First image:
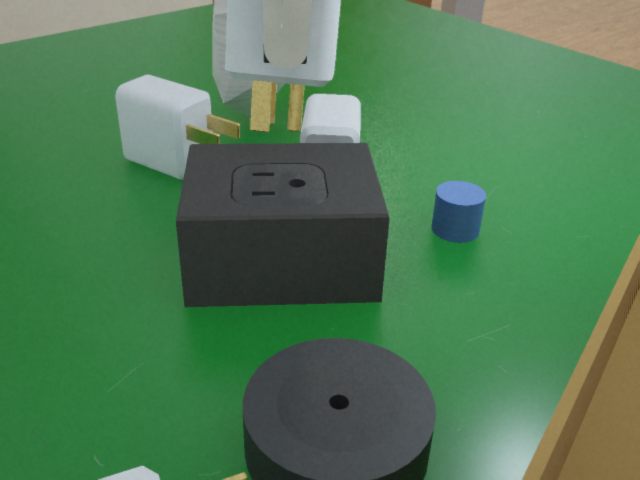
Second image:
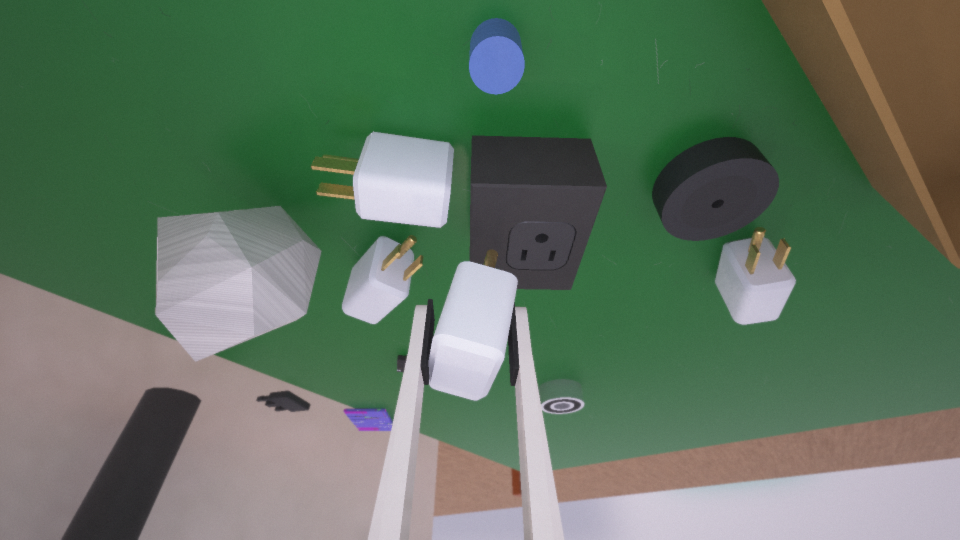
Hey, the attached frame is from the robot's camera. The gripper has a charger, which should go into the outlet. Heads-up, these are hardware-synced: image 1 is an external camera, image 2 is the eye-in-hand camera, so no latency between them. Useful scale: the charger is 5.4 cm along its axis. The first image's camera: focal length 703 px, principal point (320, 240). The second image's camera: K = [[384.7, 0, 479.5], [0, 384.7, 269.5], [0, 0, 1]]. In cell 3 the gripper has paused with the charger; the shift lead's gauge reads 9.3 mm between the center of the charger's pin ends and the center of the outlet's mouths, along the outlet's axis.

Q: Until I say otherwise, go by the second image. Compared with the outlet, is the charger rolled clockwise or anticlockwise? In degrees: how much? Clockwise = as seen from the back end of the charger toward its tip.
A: Clockwise, 9 degrees
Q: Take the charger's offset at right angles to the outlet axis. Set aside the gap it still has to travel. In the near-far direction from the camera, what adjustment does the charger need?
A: Move it farther from the camera.
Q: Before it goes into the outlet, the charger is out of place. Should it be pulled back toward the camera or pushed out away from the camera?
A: Pushed out
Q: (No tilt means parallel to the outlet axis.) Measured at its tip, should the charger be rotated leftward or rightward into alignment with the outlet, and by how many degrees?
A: Leftward, 11°
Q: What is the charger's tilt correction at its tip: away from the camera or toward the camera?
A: The tip needs 6° toward the camera.
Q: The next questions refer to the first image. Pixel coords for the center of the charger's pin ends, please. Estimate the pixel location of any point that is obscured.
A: (277, 128)
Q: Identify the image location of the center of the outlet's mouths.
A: (279, 183)
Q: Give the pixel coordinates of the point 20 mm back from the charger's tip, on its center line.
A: (281, 69)
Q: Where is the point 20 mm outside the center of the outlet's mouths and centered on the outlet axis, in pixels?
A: (278, 126)
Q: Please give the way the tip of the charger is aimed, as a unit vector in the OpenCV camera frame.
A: [-0.09, 0.93, 0.37]
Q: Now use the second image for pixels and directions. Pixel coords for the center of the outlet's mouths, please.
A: (539, 247)
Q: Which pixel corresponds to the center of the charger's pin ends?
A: (489, 262)
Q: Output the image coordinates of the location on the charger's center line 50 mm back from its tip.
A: (462, 365)
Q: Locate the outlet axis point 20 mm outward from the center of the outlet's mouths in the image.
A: (544, 283)
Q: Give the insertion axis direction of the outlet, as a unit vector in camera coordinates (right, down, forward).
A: [0.00, -0.77, 0.64]
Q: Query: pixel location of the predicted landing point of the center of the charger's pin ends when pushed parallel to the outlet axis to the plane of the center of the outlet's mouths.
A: (489, 246)
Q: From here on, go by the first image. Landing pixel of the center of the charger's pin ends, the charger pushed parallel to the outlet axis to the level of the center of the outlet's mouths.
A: (277, 152)
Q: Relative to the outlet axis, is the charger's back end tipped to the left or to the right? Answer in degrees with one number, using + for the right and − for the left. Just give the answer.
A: 4
